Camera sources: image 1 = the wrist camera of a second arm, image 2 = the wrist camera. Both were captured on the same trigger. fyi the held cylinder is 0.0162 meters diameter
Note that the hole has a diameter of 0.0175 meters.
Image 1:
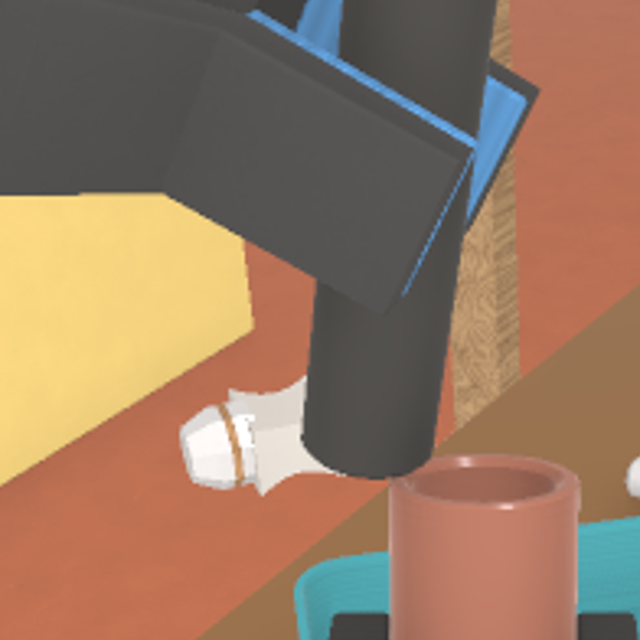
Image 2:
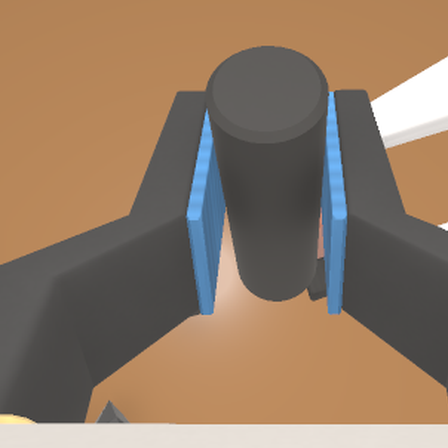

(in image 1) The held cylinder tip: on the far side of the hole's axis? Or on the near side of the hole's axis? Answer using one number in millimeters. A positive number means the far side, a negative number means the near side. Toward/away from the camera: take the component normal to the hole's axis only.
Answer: 6

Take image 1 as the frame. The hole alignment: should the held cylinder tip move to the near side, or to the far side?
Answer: near side

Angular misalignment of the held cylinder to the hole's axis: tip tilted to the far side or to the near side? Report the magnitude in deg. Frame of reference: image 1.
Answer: far side, 14°

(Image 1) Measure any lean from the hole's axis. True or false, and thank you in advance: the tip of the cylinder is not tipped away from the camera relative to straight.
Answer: False

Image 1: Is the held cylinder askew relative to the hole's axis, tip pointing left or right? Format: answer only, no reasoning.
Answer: left

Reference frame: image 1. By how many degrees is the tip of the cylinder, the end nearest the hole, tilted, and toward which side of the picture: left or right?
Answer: 7° to the left
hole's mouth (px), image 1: (483, 478)
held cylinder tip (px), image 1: (366, 449)
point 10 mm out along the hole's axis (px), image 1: (483, 396)
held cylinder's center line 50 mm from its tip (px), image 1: (414, 45)
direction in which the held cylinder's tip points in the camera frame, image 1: [-0.14, 0.85, 0.50]
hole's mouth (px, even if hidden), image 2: (281, 194)
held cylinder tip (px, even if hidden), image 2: (277, 263)
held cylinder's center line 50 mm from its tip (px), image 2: (269, 126)
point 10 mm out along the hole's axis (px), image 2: (271, 180)
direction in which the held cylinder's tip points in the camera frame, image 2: [0.02, 0.63, 0.78]
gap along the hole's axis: 2 mm
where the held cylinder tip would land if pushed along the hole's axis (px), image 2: (279, 265)
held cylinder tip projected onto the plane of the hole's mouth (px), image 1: (366, 466)

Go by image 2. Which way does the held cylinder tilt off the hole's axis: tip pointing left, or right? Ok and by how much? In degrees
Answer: left, 11°

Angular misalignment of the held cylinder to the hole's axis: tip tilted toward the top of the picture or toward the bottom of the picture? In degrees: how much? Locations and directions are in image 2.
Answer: down, 12°
